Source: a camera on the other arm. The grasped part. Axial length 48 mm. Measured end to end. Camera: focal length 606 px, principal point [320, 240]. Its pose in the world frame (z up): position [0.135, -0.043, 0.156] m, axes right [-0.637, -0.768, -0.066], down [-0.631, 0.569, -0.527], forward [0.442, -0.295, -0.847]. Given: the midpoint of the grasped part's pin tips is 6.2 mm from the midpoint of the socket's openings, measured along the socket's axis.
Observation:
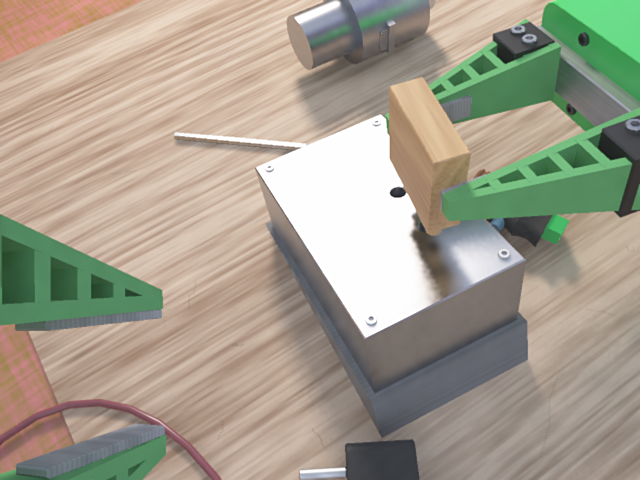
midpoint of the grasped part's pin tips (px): [421, 207]
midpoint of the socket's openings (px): [412, 208]
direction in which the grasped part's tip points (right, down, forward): [0.10, 0.57, 0.82]
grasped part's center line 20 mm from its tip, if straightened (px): [420, 168]
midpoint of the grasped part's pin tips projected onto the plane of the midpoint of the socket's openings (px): [422, 218]
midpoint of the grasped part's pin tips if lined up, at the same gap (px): [411, 197]
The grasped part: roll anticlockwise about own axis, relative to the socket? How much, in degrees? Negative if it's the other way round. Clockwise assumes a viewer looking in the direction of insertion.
-9
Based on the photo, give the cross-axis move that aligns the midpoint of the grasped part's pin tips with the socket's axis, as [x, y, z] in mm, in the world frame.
[6.8, -1.3, -1.4]
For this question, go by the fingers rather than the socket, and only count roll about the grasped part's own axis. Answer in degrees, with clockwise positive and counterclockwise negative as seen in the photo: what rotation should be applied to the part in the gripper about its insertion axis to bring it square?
-2°
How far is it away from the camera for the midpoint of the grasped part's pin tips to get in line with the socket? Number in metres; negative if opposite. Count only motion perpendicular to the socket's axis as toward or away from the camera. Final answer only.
0.0060
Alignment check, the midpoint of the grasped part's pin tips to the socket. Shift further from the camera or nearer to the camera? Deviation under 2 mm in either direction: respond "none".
further
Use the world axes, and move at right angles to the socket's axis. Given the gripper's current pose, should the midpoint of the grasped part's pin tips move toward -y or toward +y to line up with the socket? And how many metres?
-y, 0.0013 m
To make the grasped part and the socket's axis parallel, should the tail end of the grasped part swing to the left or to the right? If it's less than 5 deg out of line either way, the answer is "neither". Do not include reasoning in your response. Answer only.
neither
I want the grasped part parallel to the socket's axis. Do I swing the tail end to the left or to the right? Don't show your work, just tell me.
left
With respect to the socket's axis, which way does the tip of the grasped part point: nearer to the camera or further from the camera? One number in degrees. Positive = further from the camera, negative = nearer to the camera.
7
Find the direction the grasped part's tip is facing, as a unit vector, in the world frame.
[-0.06, 0.01, -1.00]
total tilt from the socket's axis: 8 deg
